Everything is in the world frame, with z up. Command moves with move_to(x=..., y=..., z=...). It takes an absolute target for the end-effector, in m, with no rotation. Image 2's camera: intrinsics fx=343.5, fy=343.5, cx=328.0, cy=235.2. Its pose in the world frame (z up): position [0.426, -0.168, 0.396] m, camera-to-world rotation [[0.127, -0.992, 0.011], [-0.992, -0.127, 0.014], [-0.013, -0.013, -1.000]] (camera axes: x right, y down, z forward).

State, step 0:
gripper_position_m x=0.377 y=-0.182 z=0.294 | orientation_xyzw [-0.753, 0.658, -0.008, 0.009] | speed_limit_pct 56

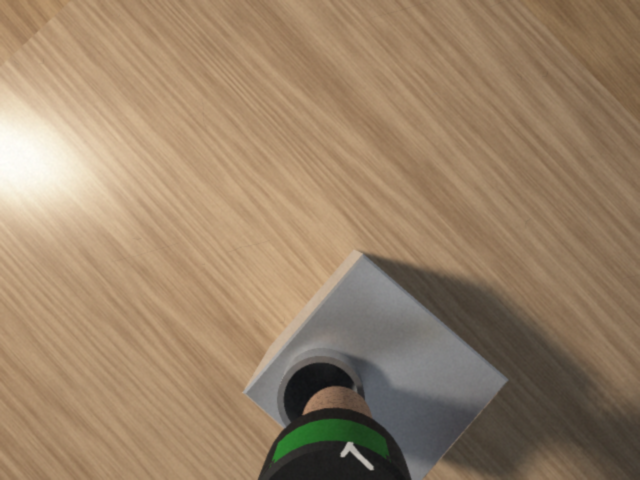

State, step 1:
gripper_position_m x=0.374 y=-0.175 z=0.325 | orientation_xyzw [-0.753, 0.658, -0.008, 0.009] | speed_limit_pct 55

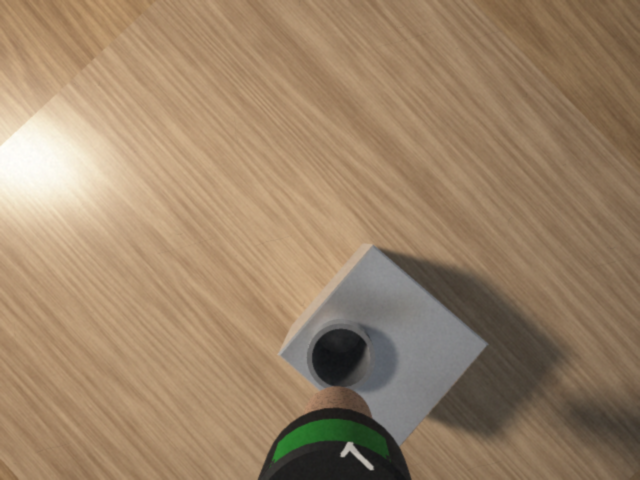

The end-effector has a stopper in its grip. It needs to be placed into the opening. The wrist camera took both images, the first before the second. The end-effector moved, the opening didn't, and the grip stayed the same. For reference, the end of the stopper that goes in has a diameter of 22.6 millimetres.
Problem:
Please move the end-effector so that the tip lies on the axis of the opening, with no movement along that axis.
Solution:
move_to(x=0.381, y=-0.176, z=0.325)
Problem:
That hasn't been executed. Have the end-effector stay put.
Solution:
move_to(x=0.374, y=-0.175, z=0.325)
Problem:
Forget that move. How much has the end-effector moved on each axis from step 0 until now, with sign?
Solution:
x=-0.003 y=0.007 z=0.031
